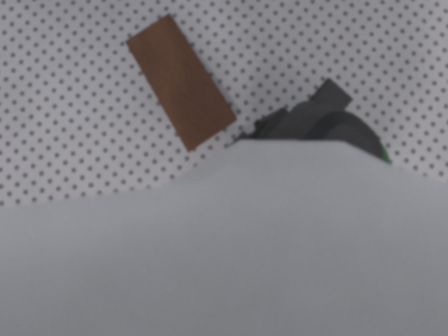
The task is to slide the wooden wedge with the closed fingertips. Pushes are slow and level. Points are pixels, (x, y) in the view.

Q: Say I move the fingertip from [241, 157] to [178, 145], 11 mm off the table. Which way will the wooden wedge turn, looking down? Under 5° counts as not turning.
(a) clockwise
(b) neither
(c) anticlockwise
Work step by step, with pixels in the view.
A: In the view, it goes mostly left.
The center of mass is at [187, 92].
The push's line passes below the center of mass.
Pushing left, below the center of mass, turns it clockwise.
Answer: a
